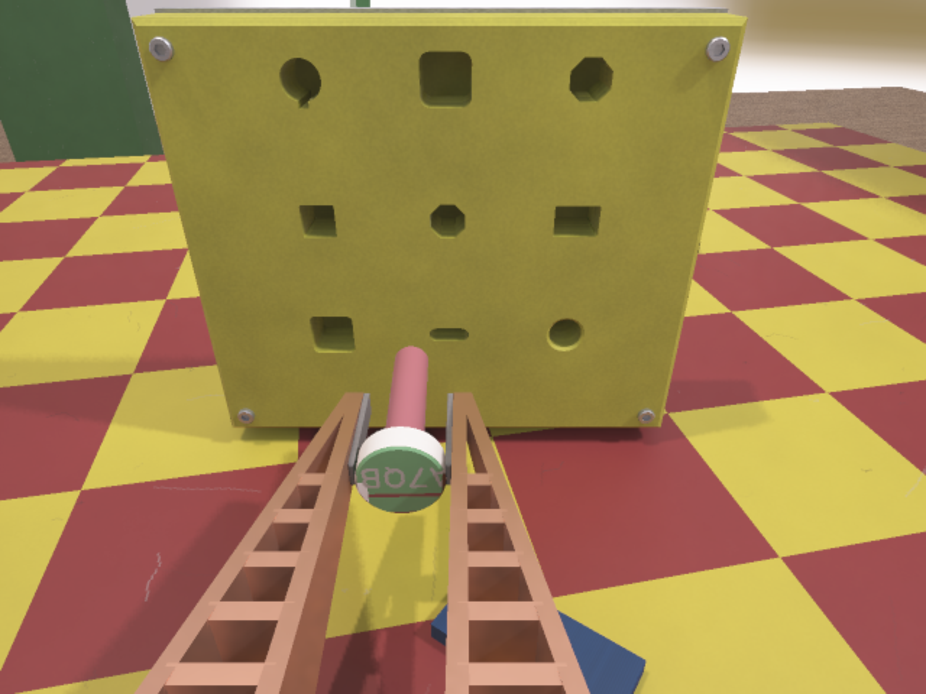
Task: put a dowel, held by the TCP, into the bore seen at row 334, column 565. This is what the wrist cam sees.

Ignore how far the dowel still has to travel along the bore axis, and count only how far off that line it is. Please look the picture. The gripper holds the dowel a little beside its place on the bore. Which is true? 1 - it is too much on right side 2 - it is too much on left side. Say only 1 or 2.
2
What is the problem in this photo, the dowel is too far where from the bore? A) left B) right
A
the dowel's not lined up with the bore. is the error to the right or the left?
to the left
